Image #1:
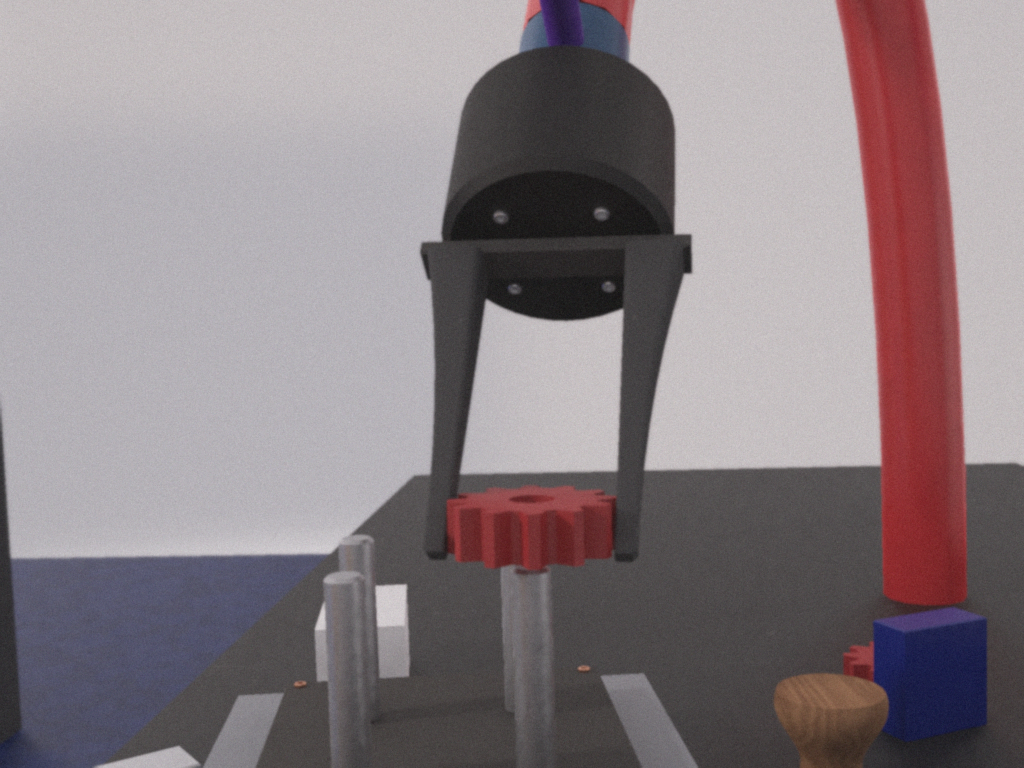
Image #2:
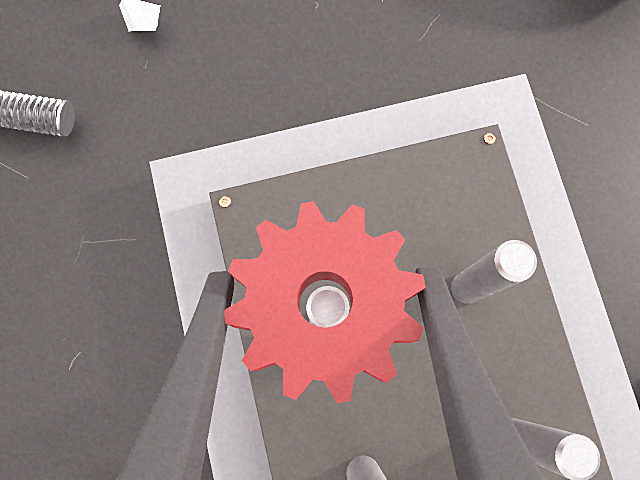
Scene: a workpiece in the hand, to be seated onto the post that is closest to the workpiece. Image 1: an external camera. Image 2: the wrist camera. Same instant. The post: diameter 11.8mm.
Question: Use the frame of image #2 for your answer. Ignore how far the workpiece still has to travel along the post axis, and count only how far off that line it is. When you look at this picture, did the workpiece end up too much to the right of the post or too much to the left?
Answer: left
